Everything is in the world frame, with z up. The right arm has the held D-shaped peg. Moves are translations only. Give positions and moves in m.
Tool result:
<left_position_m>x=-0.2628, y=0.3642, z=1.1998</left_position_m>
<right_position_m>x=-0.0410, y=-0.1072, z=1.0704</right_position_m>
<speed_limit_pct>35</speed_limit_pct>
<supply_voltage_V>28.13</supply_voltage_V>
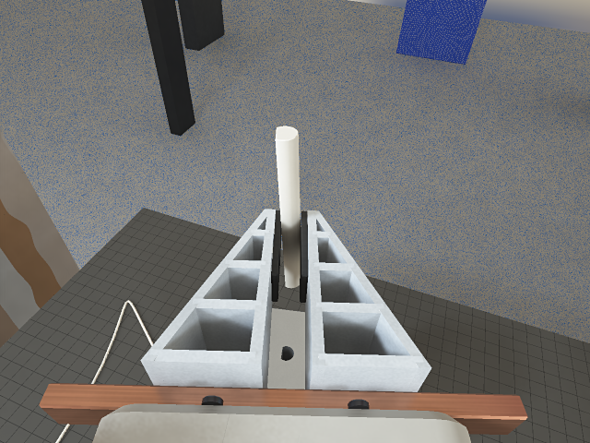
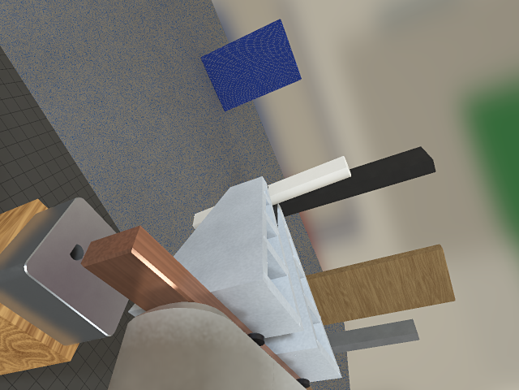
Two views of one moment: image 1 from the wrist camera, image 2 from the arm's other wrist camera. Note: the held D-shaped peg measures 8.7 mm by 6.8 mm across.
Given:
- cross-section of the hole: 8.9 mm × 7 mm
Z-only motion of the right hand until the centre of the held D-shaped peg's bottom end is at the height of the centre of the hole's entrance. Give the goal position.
x=-0.0410, y=-0.1072, z=0.9963
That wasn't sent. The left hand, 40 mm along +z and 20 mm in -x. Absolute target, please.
x=-0.2828, y=0.3642, z=1.2398
